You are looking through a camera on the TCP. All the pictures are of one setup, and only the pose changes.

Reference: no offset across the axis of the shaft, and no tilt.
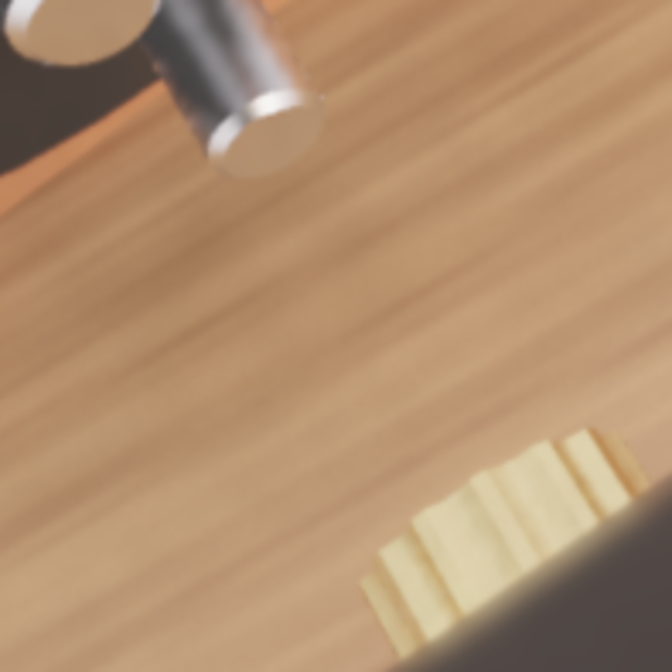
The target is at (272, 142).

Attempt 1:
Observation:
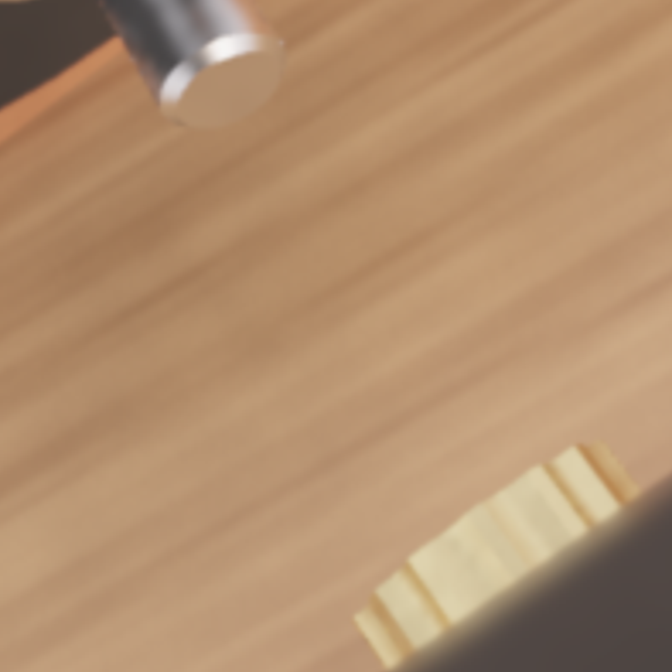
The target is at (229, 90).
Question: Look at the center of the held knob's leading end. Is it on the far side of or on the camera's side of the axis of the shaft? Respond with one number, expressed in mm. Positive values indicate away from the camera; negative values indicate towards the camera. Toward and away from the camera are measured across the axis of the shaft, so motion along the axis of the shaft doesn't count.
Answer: 4.3
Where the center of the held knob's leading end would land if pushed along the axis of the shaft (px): (241, 127)

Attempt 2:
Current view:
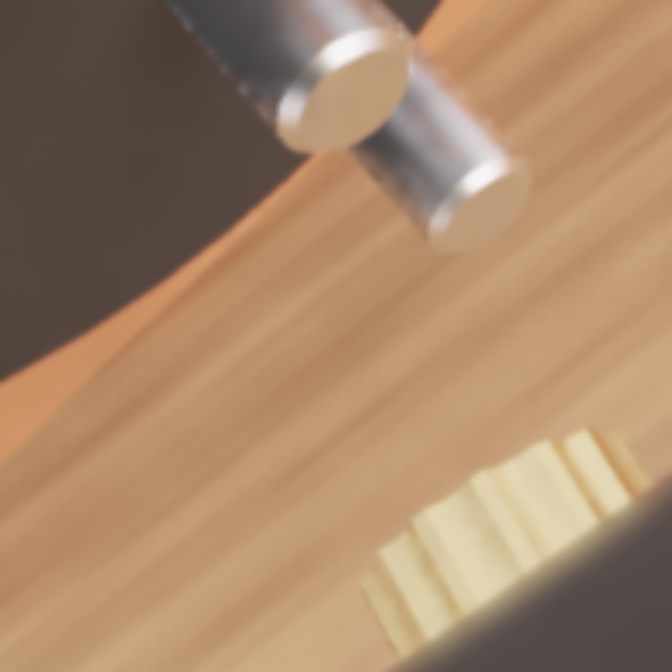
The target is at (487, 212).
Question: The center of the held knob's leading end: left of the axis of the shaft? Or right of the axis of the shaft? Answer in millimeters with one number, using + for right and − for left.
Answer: -11.5
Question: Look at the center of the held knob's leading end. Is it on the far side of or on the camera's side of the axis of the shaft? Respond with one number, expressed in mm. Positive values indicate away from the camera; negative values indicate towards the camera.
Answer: -3.1
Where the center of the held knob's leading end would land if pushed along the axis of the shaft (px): (331, 314)

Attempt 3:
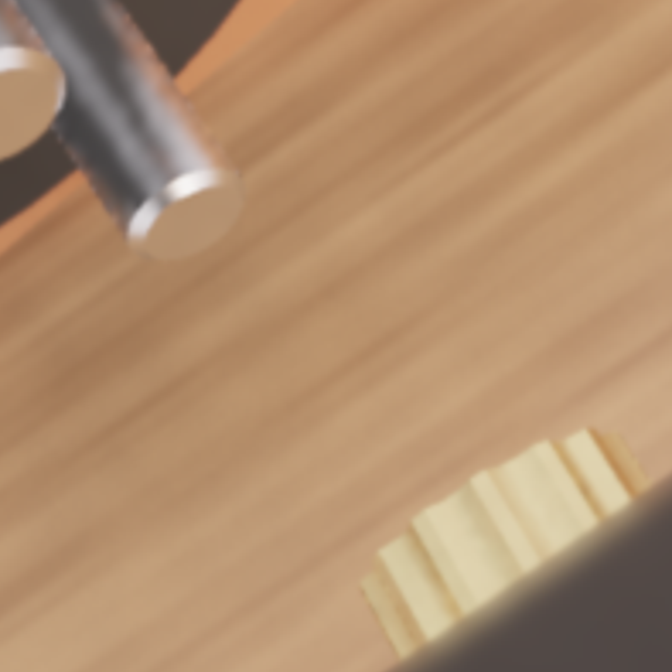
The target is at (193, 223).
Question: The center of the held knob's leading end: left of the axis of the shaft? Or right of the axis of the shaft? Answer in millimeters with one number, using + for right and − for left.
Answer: 4.8
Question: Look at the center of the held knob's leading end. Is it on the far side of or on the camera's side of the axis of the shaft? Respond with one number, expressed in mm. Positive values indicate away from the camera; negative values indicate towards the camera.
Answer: -1.0
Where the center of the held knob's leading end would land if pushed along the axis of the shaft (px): (253, 174)
